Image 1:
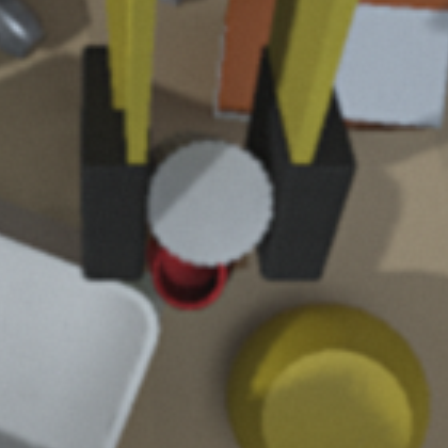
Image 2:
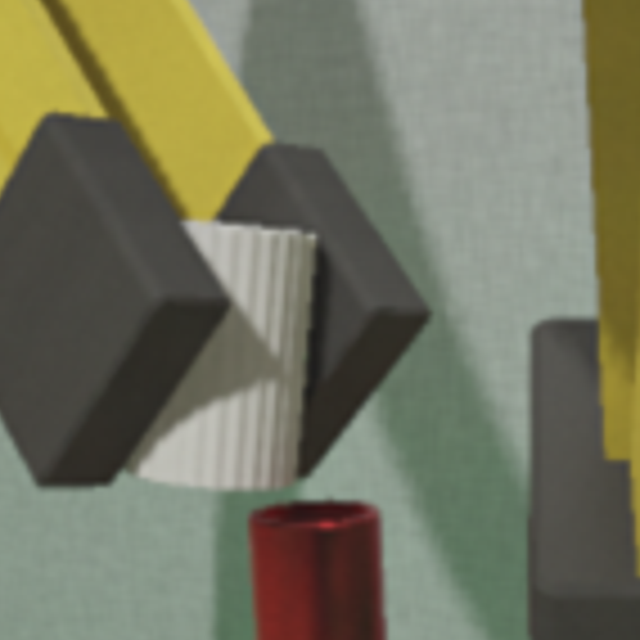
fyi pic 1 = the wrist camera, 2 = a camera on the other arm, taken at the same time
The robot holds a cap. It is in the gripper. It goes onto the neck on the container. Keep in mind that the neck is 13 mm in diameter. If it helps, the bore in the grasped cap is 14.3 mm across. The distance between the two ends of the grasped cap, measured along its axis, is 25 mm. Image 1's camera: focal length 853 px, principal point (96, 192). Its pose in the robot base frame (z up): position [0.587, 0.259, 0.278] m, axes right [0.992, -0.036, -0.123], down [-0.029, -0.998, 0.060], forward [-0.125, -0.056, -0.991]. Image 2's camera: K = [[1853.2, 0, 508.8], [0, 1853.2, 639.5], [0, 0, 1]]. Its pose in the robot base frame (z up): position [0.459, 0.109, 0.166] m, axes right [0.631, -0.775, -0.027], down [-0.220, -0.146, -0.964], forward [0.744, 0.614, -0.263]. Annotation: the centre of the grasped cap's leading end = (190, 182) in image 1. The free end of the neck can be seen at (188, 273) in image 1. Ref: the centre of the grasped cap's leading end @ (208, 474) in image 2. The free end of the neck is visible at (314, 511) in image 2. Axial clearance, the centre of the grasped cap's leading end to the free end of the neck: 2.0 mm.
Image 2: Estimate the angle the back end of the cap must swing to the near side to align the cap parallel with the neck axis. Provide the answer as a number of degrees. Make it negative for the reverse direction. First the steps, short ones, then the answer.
If it were straight, the cap would be seen about 80° from end-on
It's seen about 82° from end-on
Its back end leans 82 - 80 = 2° to the far side, so its leading end points to the near side
=> +2
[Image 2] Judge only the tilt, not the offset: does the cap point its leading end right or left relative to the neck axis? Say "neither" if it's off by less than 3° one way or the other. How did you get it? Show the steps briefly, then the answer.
Leading end at (208, 474)
20 mm back along its center line: (222, 276)
If it were straight, that would be at (194, 275)
The difference has a component of 28.0 px right
At about 10.15 px/mm, that's 28.0 / 10.15 = 2.8 mm
Its back end leans asin(2.8 / 20) = 8° that way, so its leading end points left
=> left
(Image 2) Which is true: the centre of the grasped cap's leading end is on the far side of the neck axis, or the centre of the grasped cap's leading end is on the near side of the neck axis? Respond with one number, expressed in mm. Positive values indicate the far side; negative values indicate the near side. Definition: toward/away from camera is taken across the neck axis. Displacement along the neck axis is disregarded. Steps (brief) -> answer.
Leading end at (208, 474), neck at (314, 511)
Gap along the axis ≈ 2.0 mm
Pushed straight on, it lands at (209, 494)
Its miss has a component of 22.7 px to the far side
Scale that way ≈ 1.87 px/mm
Offset = 22.7 / 1.87 = 12.1 mm
=> +12.1
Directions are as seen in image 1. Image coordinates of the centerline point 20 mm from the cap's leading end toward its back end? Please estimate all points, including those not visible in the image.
(205, 198)
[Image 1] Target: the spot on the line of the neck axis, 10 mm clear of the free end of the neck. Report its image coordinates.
(187, 283)
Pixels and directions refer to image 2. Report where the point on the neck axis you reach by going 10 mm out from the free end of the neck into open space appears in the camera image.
(308, 408)
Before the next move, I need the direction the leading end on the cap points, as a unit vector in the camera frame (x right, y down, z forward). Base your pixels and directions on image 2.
[-0.11, 0.97, 0.22]
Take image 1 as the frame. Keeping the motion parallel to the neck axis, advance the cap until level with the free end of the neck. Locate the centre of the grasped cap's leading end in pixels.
(190, 182)
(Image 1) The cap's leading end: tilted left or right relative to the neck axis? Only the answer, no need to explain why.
left
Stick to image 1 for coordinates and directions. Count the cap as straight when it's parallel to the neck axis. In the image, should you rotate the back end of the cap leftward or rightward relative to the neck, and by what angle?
Leftward, 7°
